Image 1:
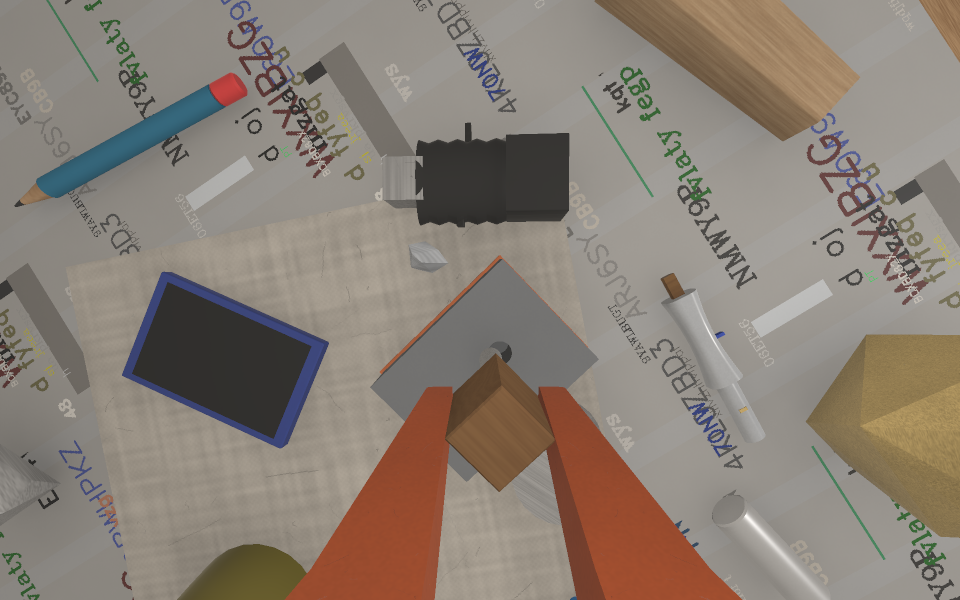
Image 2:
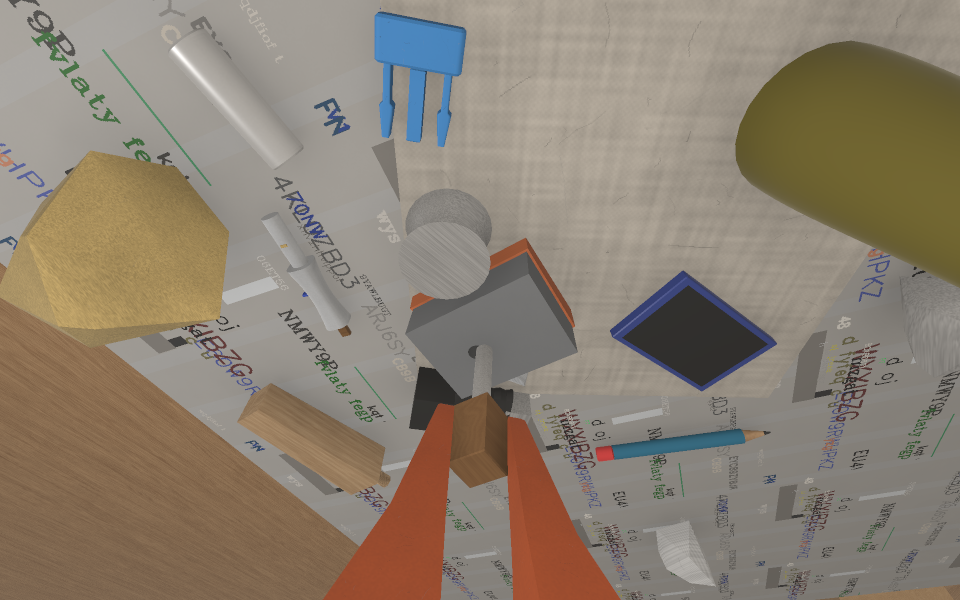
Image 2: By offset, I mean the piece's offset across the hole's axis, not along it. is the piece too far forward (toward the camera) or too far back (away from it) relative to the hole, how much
too far forward, 1.5 mm
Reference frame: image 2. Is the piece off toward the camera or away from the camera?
toward the camera
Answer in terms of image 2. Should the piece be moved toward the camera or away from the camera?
away from the camera
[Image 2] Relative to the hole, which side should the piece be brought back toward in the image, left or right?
Left
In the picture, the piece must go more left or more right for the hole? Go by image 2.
More left
